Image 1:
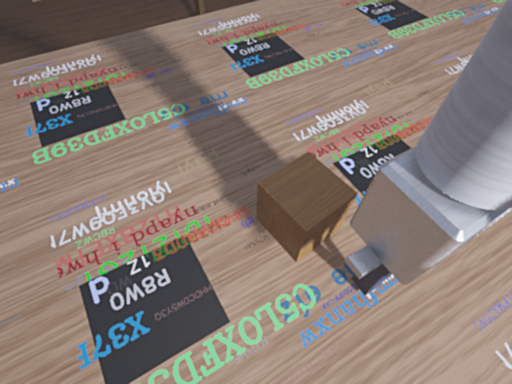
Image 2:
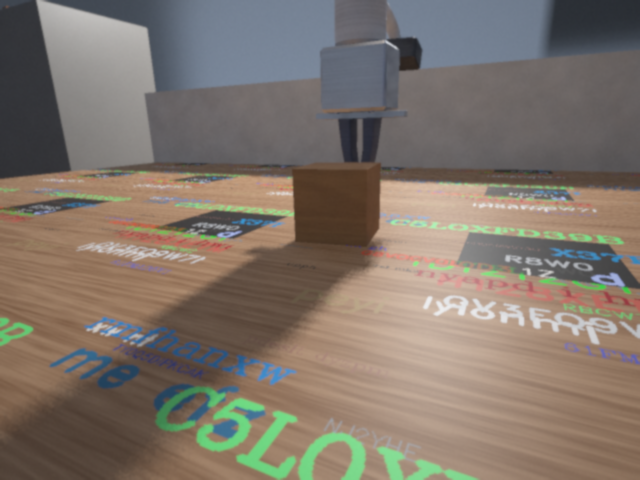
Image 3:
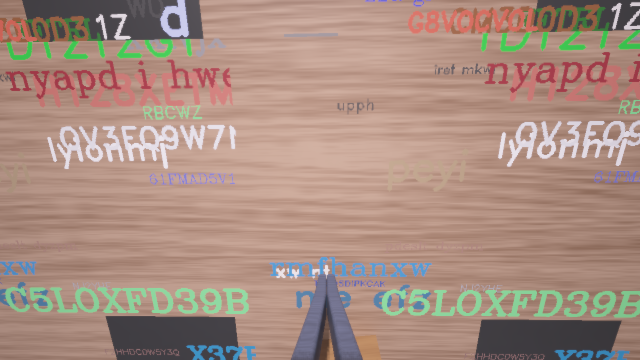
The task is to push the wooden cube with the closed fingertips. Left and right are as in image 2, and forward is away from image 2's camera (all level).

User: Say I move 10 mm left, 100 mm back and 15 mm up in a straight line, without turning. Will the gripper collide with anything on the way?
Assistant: Yes
